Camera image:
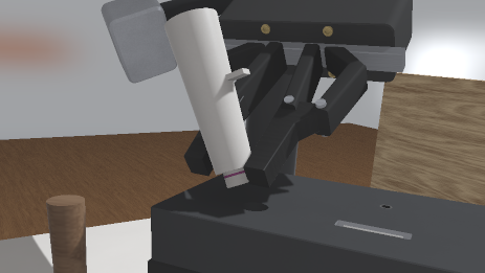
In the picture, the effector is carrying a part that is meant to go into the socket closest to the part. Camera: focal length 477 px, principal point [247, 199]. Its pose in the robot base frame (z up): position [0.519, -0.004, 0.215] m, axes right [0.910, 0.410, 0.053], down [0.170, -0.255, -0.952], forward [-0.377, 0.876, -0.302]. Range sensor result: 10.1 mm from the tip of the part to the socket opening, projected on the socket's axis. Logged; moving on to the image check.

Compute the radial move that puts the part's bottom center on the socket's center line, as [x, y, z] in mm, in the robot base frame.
[6.0, 4.1, 0.0]
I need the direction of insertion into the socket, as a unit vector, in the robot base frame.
[0.00, 0.00, -1.00]
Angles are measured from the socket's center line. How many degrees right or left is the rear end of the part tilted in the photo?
20° left.
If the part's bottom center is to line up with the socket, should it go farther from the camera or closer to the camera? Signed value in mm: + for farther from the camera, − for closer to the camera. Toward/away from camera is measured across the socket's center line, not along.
1
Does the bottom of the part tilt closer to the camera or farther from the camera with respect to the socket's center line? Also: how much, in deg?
Closer, 14°
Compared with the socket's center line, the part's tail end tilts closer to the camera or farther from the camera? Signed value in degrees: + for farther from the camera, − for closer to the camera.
14
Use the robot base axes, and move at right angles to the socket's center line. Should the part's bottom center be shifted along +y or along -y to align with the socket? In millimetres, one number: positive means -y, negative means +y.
-4
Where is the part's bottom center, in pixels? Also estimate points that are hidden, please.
[239, 184]
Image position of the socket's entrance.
[254, 206]
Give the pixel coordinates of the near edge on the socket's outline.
[254, 211]
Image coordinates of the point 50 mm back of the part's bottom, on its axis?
[206, 72]
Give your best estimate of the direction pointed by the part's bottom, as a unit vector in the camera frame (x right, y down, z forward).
[0.28, 0.96, 0.06]
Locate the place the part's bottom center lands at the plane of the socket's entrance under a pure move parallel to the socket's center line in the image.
[238, 206]
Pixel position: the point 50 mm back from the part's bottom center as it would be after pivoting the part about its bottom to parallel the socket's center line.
[245, 64]
